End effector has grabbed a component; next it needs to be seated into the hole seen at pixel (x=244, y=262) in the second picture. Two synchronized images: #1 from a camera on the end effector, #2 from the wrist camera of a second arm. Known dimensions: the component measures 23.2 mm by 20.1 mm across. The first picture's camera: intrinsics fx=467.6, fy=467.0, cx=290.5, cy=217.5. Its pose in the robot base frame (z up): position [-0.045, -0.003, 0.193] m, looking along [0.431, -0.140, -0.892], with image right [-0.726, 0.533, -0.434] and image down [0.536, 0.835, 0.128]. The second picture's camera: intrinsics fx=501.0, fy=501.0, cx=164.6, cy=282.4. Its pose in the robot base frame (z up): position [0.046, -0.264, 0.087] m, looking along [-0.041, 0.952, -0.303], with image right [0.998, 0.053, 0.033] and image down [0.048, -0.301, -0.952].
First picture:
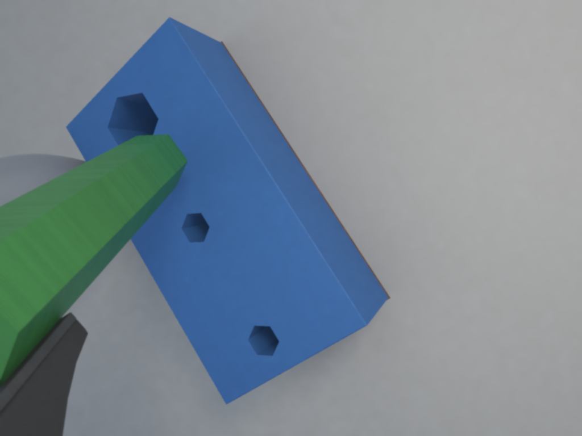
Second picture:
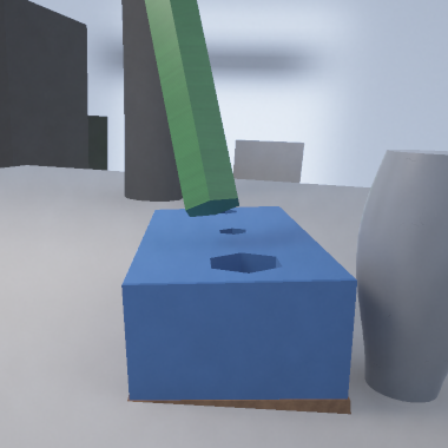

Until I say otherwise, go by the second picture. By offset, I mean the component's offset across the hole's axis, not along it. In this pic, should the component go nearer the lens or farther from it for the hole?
Nearer

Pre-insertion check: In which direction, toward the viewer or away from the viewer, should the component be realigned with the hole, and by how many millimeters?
Toward the viewer, 26.2 mm

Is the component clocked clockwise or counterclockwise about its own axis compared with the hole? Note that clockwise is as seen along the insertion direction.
clockwise

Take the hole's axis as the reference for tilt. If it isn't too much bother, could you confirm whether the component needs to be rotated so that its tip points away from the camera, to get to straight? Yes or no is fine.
Yes

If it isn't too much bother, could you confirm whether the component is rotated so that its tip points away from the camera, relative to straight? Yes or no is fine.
No

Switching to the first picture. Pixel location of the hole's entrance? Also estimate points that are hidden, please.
(132, 123)

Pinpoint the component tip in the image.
(156, 162)

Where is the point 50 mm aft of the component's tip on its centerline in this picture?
(106, 201)

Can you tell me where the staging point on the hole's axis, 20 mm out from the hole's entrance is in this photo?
(95, 118)

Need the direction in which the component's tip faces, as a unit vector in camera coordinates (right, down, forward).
[0.00, -0.33, 0.94]

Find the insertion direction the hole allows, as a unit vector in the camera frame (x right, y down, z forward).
[0.38, -0.09, 0.92]

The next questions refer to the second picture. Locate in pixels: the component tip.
(213, 208)

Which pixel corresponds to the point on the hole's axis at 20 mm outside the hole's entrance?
(245, 203)

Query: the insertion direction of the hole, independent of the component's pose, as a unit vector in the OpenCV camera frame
[0.04, 0.95, 0.30]

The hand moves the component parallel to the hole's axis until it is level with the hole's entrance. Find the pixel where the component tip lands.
(213, 244)

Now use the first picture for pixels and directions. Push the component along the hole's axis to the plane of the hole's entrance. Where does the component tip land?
(180, 162)
